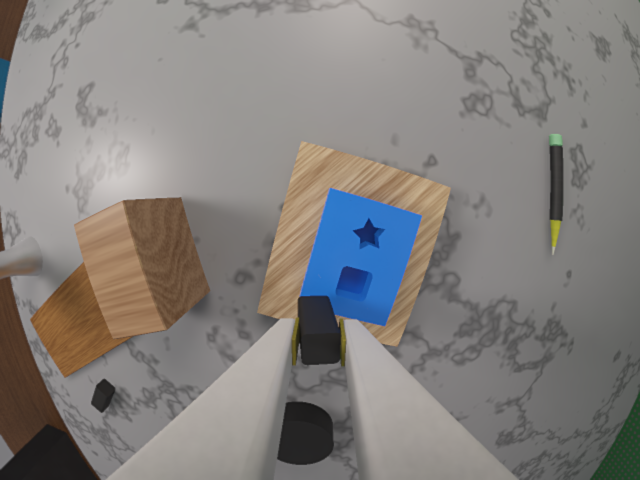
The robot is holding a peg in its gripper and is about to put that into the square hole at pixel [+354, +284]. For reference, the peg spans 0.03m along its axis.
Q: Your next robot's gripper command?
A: Tilt the peg's back end 5.9° left and 8.1° to the near side, pivoting on its tip. Turn it 14.6° clockwise, as seen from its back end. Shift the peg 19.8 mm right and 8.5 mm to the near side. Then push it straight in.
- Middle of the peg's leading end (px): (313, 309)
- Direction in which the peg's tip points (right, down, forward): [-0.11, -0.27, 0.96]
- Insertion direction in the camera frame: [0.01, -0.15, 0.99]
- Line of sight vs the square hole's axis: 18.4°
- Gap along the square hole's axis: 4.3 mm
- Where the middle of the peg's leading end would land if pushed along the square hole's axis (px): (313, 306)
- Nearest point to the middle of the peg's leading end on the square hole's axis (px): (355, 287)
